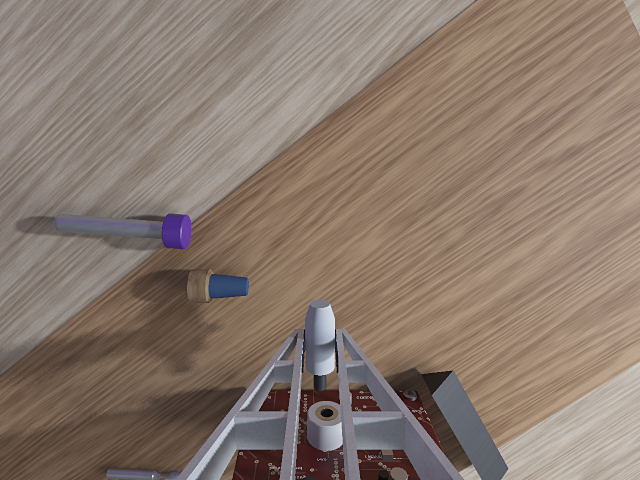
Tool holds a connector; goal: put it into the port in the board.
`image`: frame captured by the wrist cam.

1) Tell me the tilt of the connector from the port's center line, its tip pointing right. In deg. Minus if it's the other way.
1.5
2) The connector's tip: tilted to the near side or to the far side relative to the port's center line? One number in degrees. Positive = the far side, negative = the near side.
1.6
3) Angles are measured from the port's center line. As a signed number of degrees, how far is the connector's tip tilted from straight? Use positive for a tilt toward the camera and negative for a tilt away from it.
-1.6°
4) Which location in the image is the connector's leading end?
[320, 388]
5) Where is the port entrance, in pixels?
[326, 412]
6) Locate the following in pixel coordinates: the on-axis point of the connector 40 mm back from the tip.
[320, 304]
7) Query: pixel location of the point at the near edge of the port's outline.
[326, 417]
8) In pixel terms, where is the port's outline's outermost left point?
[320, 412]
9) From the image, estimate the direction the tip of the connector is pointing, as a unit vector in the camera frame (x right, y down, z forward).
[0.00, 0.96, 0.27]
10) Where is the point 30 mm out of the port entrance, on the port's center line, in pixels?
[329, 351]
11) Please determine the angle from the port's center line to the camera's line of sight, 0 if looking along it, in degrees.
51.6 degrees
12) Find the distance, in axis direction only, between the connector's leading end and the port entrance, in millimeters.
11.4 mm
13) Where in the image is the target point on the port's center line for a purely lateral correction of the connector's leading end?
[327, 390]
